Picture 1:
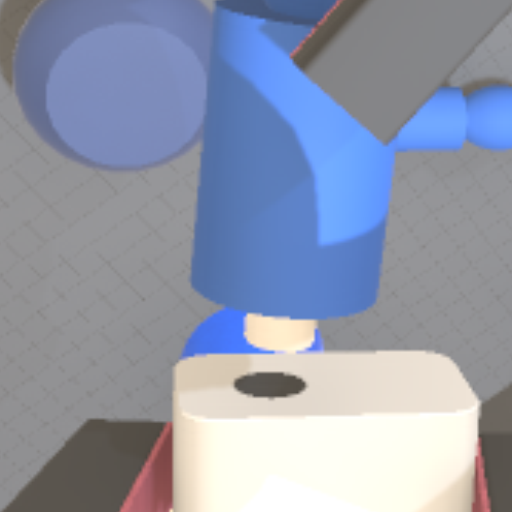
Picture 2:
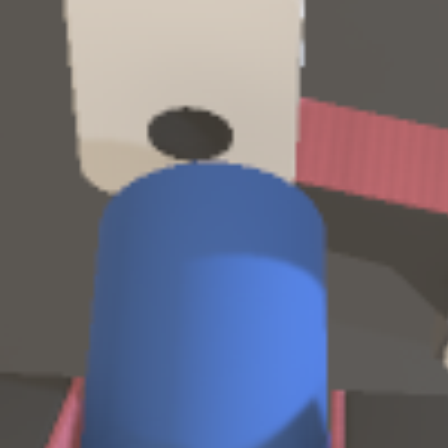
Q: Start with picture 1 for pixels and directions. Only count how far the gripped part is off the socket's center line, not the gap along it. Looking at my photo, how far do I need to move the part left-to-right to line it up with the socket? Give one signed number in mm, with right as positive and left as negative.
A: -0.8 mm
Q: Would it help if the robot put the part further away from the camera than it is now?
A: Yes
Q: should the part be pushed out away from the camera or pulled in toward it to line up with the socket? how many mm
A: pushed out away from the camera, 2.5 mm
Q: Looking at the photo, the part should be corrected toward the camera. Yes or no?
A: No
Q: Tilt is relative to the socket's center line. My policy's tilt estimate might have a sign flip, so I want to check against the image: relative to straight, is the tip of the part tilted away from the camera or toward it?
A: The tip is tilted away from the camera.
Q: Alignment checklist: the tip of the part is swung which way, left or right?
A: left
